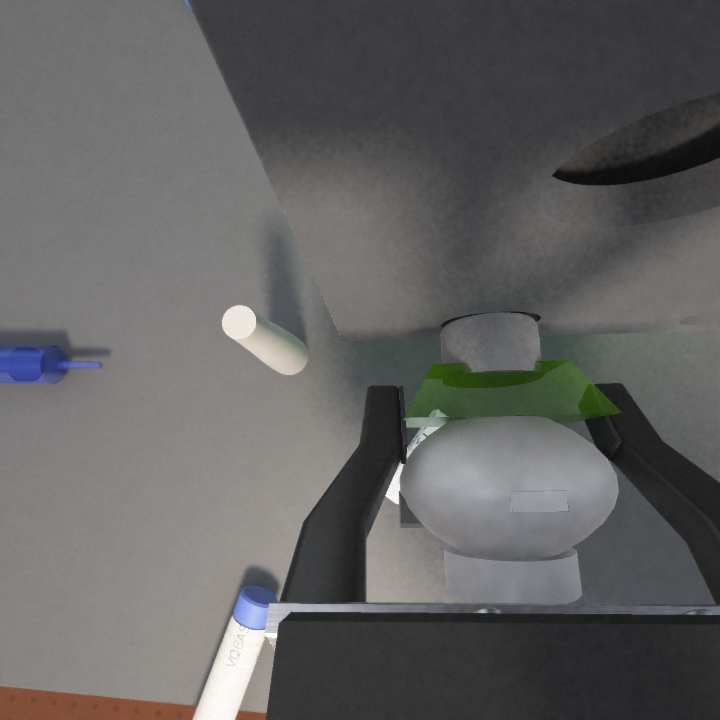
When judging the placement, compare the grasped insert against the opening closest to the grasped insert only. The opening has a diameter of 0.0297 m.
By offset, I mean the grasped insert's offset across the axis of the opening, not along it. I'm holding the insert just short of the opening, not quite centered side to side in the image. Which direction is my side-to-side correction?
Rightward.
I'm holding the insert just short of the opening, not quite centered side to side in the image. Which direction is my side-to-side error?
Leftward.
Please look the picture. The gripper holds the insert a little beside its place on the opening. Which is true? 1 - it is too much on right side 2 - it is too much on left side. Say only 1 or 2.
2
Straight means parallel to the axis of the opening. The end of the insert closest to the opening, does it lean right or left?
It leans left.
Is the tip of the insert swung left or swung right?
It's swung left.
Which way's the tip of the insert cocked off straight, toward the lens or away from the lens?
Away
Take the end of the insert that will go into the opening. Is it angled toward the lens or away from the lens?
Away from the lens
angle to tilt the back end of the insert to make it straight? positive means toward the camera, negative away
-6°
